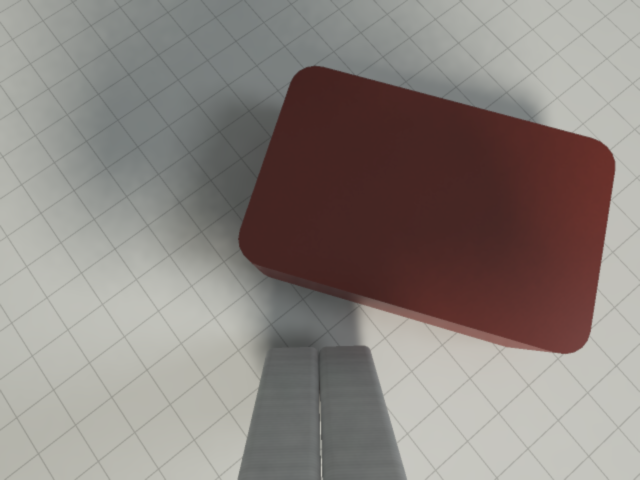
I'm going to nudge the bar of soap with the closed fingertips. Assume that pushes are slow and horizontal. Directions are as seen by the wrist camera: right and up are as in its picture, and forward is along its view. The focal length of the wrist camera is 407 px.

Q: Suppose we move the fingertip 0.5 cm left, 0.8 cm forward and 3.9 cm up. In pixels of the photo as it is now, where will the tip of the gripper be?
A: [301, 227]

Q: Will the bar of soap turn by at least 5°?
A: Yes

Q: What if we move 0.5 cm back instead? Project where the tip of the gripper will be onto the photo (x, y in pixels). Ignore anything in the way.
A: [319, 394]

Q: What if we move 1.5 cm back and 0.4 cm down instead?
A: [319, 431]

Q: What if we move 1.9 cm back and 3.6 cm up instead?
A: [319, 240]
